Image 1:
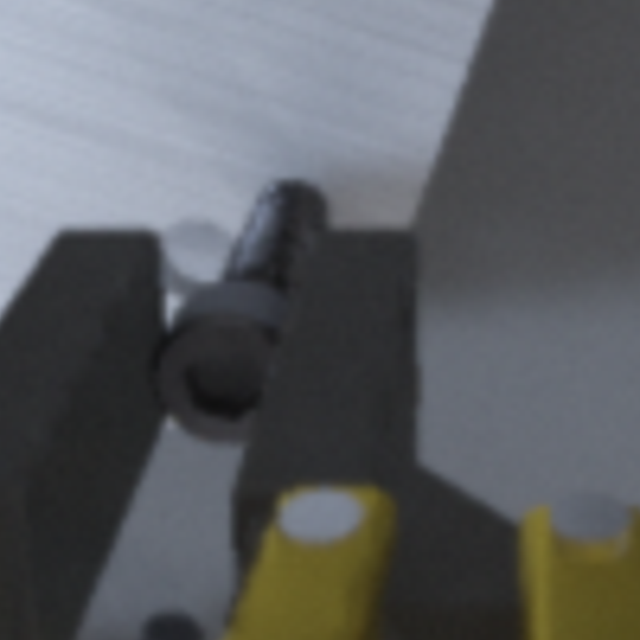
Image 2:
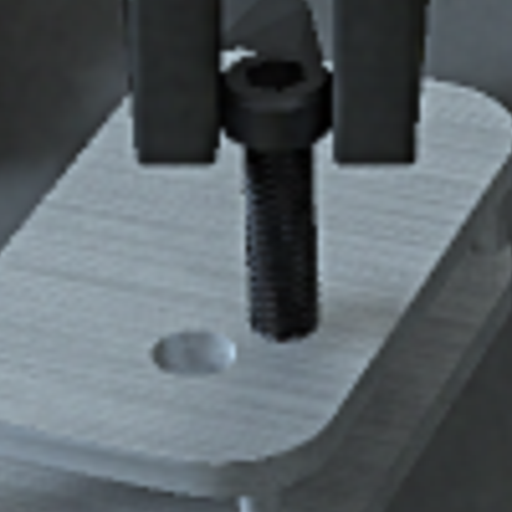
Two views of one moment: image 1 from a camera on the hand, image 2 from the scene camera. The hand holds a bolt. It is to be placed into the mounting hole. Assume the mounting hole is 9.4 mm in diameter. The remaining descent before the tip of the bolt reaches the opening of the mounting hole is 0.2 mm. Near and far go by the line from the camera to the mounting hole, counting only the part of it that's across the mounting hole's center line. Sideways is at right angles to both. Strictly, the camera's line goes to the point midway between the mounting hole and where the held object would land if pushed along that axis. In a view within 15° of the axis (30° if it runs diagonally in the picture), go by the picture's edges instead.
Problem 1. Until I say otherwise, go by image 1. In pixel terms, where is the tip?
(292,212)
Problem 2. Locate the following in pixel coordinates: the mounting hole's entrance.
(197,261)
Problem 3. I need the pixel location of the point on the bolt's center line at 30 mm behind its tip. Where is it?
(229,373)
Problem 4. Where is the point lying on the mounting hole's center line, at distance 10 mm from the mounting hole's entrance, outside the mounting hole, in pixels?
(174,310)
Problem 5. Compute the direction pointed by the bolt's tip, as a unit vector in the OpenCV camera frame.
[0.02, -0.29, 0.96]
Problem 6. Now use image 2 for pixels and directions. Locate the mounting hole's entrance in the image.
(193,353)
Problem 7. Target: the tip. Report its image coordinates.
(284,324)
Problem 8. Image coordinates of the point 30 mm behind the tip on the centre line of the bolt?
(276,88)
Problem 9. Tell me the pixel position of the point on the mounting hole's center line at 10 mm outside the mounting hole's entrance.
(190,276)
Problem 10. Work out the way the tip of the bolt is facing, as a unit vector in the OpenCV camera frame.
[0.06, 0.78, 0.63]
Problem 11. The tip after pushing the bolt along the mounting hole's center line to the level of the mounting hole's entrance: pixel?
(284,325)
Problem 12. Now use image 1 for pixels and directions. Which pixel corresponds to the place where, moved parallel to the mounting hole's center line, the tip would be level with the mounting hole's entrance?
(293,212)
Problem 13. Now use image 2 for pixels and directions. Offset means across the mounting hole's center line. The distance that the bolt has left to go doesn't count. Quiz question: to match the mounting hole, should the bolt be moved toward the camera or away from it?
Toward it
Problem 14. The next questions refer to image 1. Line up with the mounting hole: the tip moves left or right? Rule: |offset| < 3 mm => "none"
left
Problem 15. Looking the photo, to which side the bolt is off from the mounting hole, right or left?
Right
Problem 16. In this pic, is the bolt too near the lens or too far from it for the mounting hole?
Too near
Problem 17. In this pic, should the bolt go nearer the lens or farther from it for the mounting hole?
Farther
